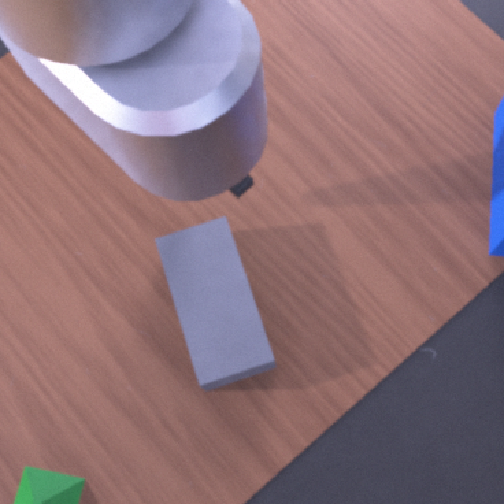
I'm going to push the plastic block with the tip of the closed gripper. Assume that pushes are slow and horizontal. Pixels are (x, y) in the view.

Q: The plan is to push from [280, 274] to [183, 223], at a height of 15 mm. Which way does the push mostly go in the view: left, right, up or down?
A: left

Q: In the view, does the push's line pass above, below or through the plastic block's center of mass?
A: Above it

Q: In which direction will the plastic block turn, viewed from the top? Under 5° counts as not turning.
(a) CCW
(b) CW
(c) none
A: a
